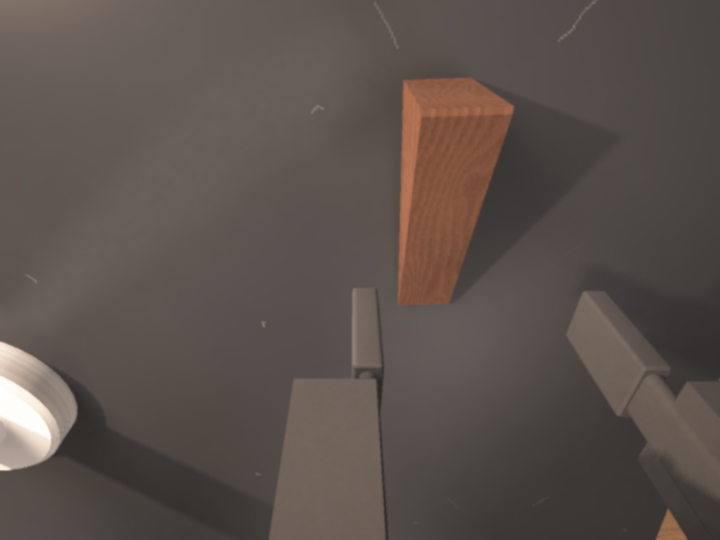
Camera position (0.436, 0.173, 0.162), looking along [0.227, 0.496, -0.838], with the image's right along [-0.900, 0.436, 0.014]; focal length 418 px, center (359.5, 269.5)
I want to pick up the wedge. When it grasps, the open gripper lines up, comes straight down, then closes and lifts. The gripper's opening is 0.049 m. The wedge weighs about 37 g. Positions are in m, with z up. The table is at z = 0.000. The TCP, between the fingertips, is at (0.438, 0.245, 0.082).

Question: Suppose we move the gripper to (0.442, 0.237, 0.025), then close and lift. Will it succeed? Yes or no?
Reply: Yes

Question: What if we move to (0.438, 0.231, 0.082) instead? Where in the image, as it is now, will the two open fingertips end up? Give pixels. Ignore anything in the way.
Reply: (352, 270) and (562, 273)

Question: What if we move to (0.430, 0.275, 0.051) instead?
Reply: (430, 308) and (573, 310)
